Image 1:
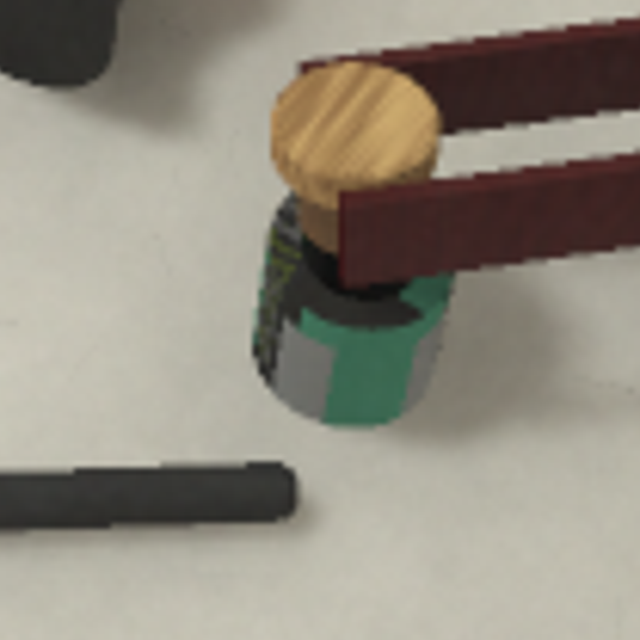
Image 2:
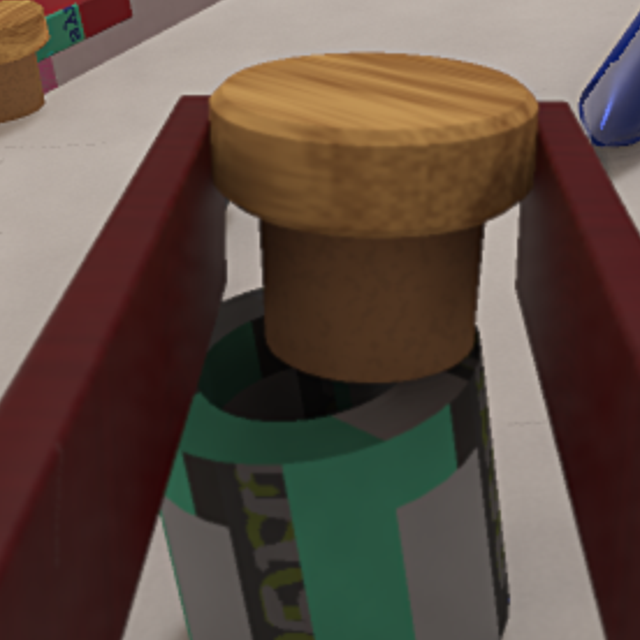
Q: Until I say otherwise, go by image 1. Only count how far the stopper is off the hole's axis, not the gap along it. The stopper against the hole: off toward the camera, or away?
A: away

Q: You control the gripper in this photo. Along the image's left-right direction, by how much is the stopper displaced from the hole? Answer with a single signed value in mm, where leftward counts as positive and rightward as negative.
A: +2 mm

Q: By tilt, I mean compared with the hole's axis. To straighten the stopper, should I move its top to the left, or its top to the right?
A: Top to the right

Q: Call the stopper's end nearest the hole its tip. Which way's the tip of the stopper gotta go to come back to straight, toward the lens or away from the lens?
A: Away

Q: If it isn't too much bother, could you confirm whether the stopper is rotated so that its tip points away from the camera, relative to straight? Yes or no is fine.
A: No
